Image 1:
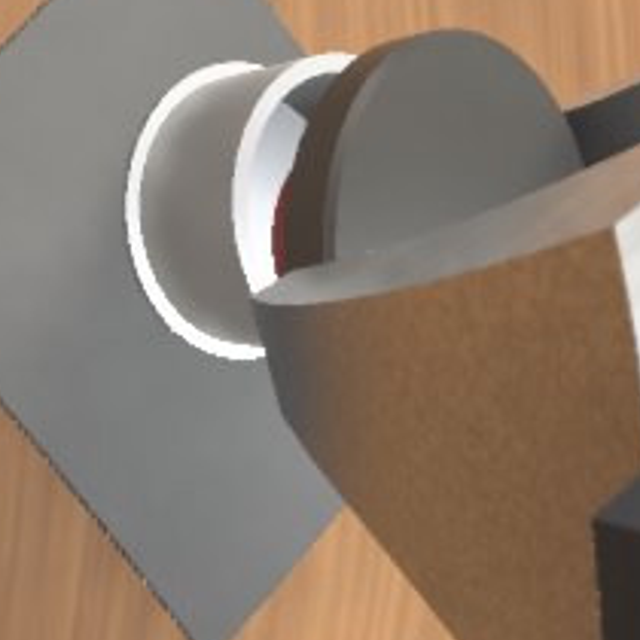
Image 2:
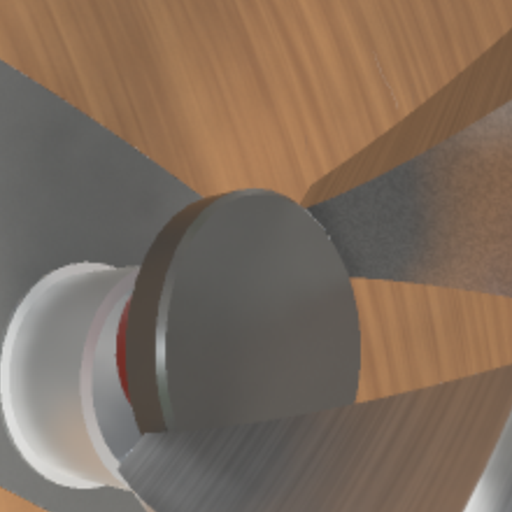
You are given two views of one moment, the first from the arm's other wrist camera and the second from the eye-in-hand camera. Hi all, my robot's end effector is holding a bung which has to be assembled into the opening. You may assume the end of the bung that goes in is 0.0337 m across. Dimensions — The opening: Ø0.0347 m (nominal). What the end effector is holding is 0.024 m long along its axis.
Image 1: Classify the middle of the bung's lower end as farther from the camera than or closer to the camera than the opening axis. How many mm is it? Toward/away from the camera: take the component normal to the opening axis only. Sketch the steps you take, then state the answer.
Image 1: leading end at (350, 241), opening at (349, 205)
Image 2: leading end at (175, 350), opening at (169, 379)
Let g be the gap along the axis, d the offset away from image 1's camera, and s the offset downward in image 1
s ≈ 4.6 mm
In image 1 it looks -0.1 mm out along the axis: 0.64 g + 0.76 d - 0.02 s = -0.1
In image 2 it looks 0.9 mm out along the axis: 0.64 g - 0.69 d - 0.33 s = 0.9
Solving: g = 2.0 mm, d = -1.7 mm
So: 1.7 mm closer
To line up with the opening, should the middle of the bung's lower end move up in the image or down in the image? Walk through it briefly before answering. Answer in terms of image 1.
Leading end at (350, 241), opening at (349, 205)
Gap along the axis ≈ 2.0 mm
Pushed straight in, it lands at (341, 241)
Its miss has a component of 36.0 px down in the image
Scale that way ≈ 7.83 px/mm
Offset = 36.0 / 7.83 = 4.6 mm
So: Up
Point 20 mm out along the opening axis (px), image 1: (450, 200)
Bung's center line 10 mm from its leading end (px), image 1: (399, 241)
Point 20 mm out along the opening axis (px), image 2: (247, 383)
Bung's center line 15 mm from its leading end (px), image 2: (233, 350)
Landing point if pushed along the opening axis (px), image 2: (168, 350)
